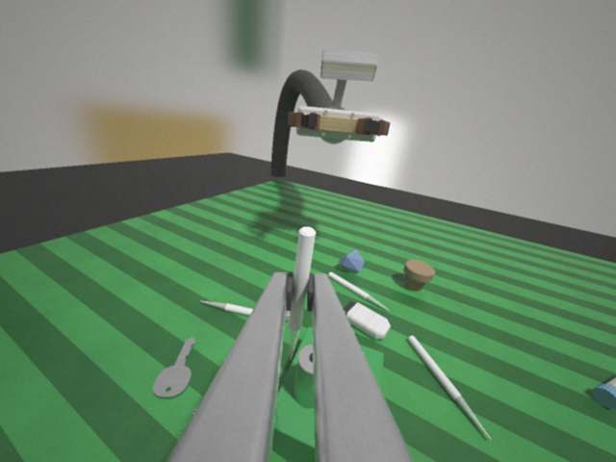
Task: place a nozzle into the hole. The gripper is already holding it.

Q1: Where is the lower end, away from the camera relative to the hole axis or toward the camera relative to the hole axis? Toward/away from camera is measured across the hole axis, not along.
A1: Toward
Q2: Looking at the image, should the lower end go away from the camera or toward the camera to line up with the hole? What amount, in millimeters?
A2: 5.7 mm away
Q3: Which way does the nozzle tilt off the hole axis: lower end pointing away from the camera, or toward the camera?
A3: Away
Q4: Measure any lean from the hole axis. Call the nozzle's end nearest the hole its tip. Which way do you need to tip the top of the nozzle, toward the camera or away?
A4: away
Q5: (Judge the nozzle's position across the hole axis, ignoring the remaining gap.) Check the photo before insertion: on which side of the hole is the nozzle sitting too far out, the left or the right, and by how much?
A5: The left, 14.6 mm
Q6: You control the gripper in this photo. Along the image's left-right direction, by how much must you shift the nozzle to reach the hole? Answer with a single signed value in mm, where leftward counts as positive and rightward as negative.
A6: -14.6 mm
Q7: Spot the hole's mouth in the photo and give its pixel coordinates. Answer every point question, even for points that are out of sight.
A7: [314, 357]
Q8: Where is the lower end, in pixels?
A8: [290, 358]
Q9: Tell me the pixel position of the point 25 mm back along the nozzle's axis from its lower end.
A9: [294, 330]
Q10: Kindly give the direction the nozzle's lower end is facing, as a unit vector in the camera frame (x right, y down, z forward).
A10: [-0.12, 0.87, 0.48]
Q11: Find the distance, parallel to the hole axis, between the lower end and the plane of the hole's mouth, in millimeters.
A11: 2.9 mm
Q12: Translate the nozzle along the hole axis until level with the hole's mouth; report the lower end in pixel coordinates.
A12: [290, 361]
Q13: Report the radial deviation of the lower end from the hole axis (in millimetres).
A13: 15.7
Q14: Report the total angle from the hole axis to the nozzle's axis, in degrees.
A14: 4
